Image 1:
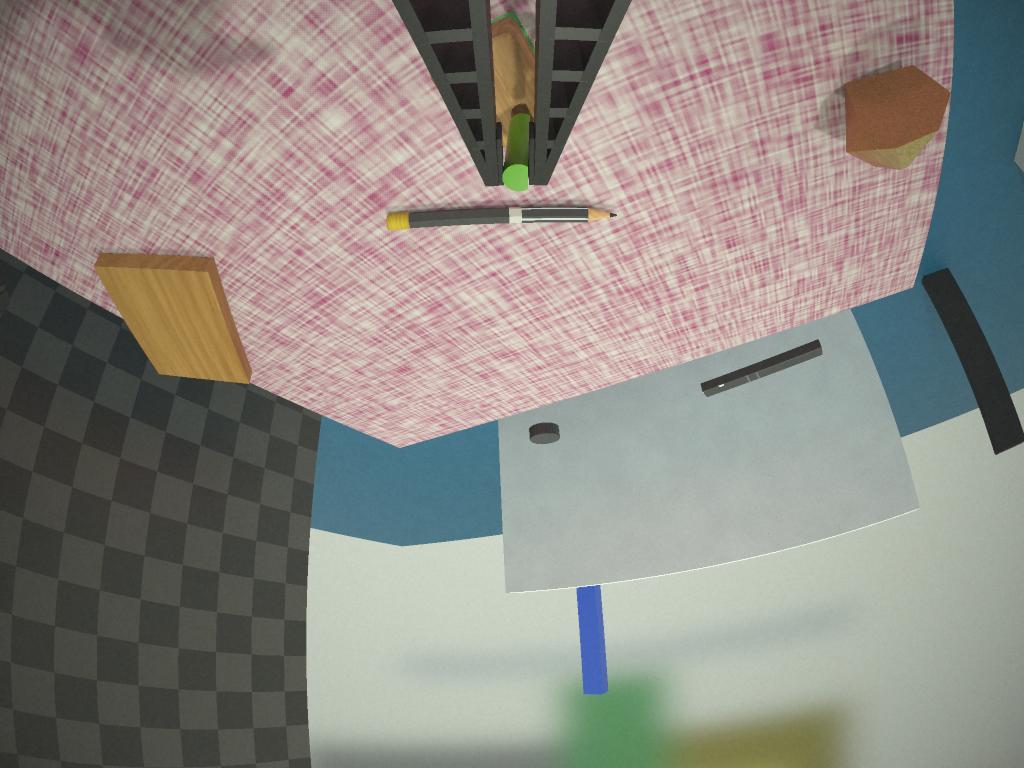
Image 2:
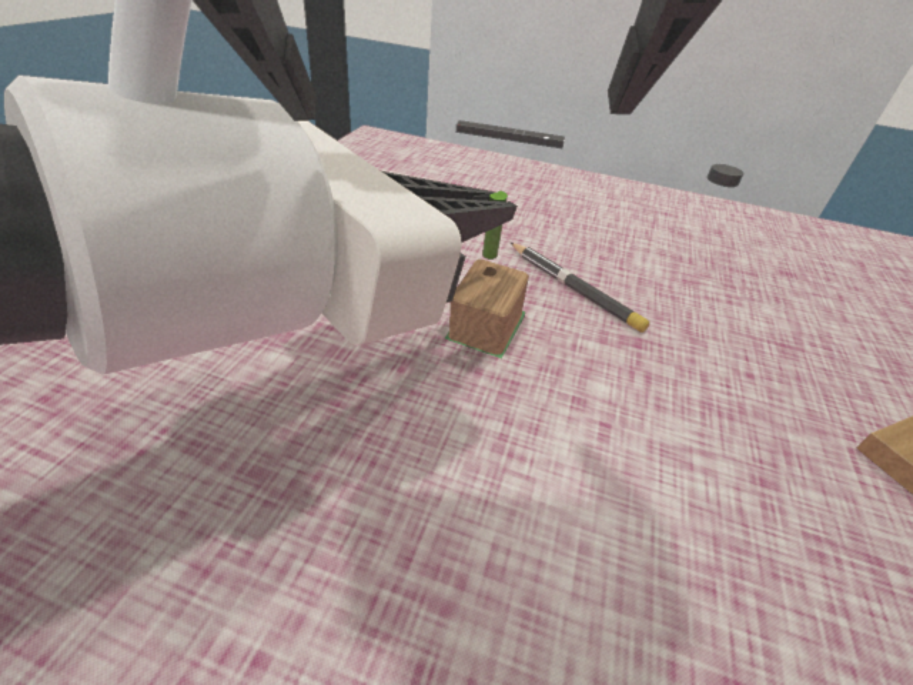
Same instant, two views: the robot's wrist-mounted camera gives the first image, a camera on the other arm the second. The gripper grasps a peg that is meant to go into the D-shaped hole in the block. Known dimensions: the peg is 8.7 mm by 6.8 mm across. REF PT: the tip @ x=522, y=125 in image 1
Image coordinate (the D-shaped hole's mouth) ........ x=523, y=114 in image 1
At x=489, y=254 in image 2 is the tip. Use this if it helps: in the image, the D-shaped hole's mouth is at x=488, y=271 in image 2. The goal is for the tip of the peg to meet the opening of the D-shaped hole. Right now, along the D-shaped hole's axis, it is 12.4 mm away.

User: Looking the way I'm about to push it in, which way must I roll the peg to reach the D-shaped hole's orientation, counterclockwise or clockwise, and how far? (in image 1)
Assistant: Counterclockwise, 26°.
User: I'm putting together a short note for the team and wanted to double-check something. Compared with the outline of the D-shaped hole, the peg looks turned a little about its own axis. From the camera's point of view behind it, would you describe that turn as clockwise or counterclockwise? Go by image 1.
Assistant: Clockwise
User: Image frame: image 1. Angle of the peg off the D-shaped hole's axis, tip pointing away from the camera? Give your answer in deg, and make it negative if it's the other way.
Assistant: 1
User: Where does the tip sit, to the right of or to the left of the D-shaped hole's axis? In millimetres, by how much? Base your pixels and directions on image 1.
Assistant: 0 mm
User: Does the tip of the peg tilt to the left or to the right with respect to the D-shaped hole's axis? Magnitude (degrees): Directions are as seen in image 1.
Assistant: right, 3°
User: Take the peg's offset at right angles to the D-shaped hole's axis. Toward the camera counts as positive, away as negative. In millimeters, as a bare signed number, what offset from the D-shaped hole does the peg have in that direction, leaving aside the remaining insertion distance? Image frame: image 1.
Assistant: 1
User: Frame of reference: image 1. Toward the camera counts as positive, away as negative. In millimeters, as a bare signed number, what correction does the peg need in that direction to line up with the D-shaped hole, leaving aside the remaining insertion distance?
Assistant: -1
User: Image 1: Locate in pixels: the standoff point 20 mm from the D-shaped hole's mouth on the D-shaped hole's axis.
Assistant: x=524, y=138
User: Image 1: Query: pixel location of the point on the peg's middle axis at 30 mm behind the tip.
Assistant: x=519, y=167
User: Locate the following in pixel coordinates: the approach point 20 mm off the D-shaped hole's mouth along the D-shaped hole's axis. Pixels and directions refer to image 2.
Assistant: x=492, y=241
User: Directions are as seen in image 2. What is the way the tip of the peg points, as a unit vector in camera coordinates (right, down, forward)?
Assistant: [-0.07, 0.66, 0.75]
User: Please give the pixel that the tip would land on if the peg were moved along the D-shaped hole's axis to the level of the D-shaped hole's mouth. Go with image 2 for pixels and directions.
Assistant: x=487, y=272
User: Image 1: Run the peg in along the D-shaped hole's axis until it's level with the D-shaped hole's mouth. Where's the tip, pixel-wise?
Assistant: x=521, y=111
